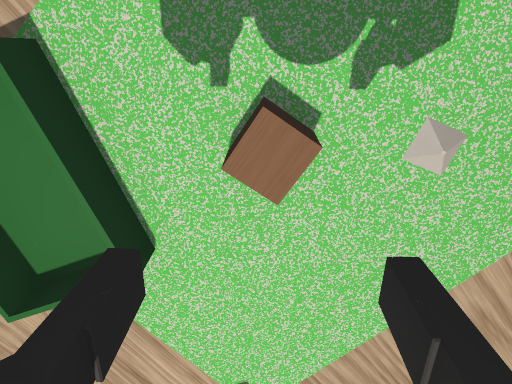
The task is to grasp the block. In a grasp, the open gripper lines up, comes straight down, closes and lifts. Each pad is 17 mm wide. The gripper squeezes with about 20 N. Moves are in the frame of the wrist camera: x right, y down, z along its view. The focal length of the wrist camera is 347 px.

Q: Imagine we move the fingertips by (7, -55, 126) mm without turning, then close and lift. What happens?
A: It's held firmly, and lifts cleanly.

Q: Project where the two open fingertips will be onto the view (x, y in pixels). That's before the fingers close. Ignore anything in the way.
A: (214, 146) and (323, 148)

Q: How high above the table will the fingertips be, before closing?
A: 16 mm

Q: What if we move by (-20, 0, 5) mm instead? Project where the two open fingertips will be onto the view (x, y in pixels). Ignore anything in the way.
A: (84, 269) and (311, 276)

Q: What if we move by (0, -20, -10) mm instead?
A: (131, 210) and (395, 217)

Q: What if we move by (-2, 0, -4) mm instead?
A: (131, 275) and (378, 283)

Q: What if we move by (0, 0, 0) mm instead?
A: (144, 272) and (382, 279)
